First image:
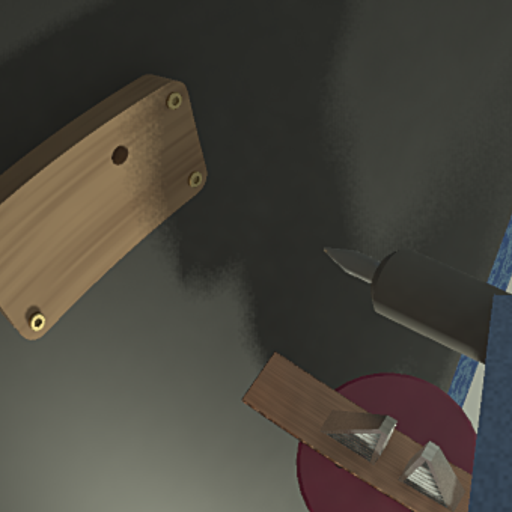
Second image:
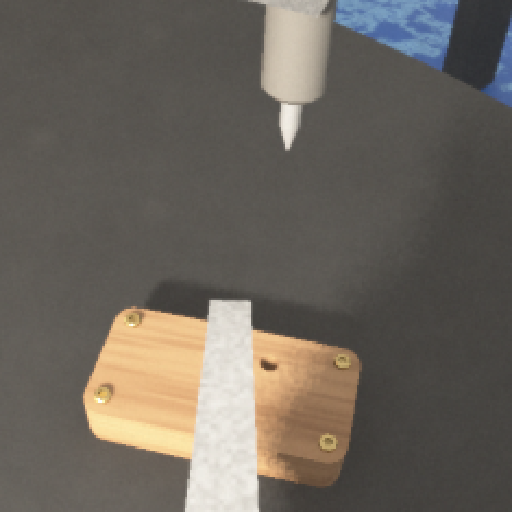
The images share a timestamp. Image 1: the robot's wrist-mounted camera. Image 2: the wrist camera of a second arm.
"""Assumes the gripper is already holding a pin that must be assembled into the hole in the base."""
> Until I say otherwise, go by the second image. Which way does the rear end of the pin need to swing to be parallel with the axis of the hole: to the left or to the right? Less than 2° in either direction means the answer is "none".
none
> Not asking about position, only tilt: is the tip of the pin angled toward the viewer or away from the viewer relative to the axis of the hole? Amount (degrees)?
0.0°
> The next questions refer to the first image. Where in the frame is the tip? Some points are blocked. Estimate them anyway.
(324, 249)
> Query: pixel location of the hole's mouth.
(120, 155)
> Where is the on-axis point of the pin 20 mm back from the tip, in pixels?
(413, 290)
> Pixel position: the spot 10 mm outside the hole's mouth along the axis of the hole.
(139, 163)
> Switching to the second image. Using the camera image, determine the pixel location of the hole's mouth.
(269, 363)
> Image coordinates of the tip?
(287, 148)
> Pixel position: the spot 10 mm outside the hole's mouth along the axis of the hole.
(272, 341)
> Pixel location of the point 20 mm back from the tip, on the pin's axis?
(295, 66)
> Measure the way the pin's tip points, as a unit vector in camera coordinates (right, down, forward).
[-0.02, 0.57, 0.82]
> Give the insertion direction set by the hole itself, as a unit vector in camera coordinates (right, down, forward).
[-0.02, 0.57, 0.82]
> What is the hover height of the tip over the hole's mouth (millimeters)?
73.5 mm
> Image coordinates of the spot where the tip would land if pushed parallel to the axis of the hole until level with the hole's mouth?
(265, 361)
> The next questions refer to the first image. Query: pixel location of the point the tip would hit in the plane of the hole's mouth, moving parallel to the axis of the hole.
(116, 156)
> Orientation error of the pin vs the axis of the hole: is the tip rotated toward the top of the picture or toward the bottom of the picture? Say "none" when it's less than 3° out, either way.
none
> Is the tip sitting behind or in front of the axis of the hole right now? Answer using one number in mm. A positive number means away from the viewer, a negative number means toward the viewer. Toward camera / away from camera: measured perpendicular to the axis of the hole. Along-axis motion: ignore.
-1.1
